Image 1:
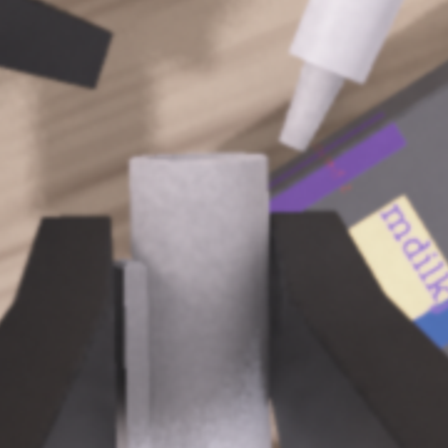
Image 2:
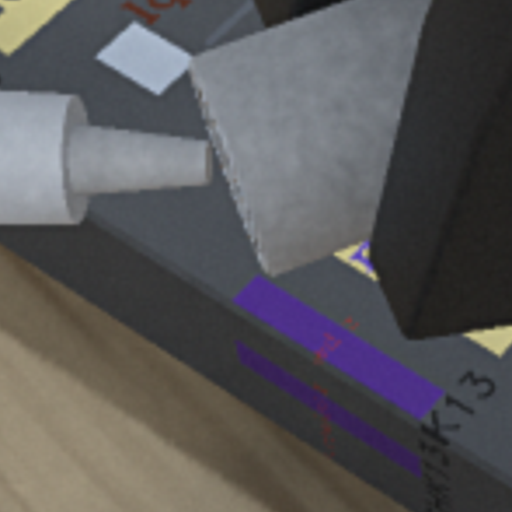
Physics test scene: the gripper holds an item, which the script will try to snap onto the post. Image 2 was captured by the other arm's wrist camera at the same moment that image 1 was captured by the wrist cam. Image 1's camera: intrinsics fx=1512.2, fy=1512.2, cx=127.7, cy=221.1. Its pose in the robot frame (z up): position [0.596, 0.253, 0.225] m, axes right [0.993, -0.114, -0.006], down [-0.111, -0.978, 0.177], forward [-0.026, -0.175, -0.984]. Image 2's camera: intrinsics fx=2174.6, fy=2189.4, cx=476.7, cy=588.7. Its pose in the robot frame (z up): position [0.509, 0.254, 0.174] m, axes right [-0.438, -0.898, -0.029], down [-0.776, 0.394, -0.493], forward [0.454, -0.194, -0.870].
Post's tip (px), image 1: (291, 145)
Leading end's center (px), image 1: (198, 156)
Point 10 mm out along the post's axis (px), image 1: (256, 226)
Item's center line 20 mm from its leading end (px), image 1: (201, 345)
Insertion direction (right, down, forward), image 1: [0.38, -0.91, -0.17]
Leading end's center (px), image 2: (227, 169)
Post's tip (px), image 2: (208, 162)
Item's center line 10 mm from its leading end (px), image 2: (374, 115)
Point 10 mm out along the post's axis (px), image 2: (349, 166)
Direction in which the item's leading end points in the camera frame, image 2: [-0.93, 0.36, -0.08]
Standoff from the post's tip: 3.9 mm
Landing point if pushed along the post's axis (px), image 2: (166, 168)
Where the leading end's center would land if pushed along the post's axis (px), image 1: (213, 122)
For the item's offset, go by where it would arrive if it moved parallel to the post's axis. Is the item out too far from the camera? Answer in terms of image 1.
No
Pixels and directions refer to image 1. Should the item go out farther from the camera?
Yes
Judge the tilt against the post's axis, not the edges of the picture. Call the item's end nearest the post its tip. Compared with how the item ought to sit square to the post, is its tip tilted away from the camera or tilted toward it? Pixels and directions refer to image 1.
Away from the camera
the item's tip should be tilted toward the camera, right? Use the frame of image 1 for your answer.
yes
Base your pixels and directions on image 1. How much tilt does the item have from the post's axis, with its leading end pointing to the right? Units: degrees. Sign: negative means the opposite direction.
-24
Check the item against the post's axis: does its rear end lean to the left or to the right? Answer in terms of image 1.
Right
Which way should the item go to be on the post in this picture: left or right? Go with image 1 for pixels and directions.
right
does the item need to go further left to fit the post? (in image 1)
no
